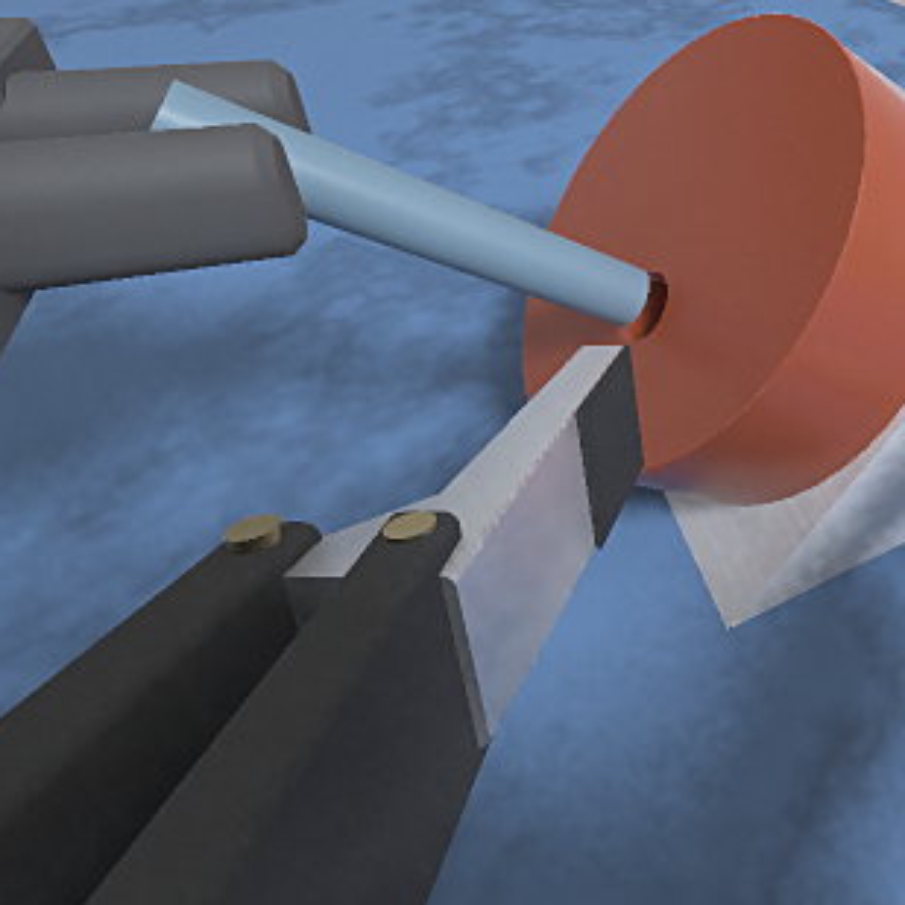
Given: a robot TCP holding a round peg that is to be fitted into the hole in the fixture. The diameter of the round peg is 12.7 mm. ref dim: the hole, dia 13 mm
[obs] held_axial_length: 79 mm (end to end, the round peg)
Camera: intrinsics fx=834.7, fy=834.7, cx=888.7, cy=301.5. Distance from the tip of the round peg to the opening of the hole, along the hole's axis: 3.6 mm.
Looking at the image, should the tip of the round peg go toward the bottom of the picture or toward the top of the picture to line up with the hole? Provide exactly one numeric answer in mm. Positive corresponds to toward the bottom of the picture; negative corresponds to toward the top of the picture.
0.8

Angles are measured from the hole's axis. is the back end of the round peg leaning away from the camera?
yes

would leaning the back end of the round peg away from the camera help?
no

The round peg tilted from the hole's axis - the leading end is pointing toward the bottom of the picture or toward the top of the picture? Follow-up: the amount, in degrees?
up, 2 deg

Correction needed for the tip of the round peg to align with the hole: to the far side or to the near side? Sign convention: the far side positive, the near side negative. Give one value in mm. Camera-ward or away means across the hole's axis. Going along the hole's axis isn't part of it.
0.6

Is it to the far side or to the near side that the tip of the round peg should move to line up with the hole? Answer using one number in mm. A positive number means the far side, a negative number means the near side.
0.6
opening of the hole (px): (642, 306)
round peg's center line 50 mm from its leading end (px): (369, 199)
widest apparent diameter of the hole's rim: 62 px
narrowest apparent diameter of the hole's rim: 34 px
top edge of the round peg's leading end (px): (643, 269)
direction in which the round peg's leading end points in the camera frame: [0.67, 0.33, 0.66]
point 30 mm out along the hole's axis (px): (511, 251)
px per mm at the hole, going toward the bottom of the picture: 4.8
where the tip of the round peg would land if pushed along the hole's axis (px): (645, 304)
